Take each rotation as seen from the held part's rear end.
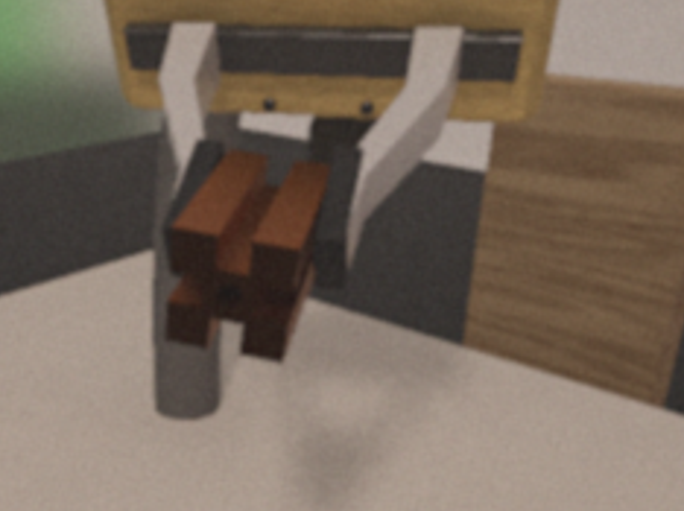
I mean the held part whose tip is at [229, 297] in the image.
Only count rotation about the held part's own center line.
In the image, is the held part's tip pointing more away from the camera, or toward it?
toward
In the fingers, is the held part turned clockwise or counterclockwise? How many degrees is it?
counterclockwise, 7°
